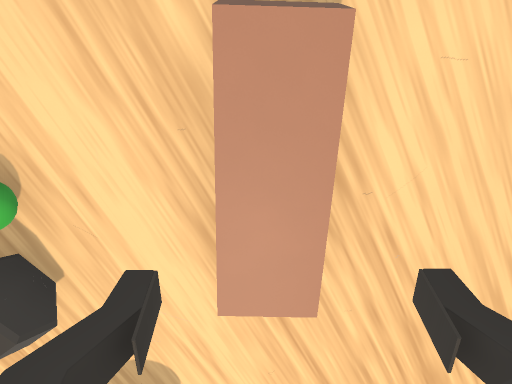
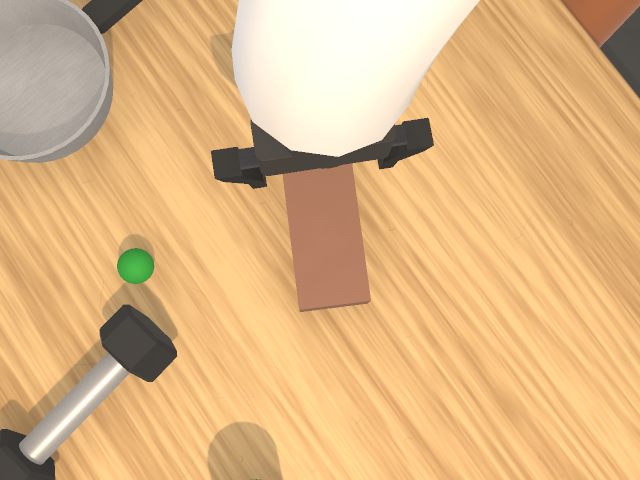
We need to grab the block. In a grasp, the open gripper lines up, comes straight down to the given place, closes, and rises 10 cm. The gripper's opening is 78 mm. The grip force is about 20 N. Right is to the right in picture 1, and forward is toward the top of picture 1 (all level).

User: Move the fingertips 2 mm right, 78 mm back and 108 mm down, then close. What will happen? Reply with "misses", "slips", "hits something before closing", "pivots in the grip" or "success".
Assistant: success

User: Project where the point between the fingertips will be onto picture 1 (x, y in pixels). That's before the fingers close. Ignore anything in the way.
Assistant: [274, 270]
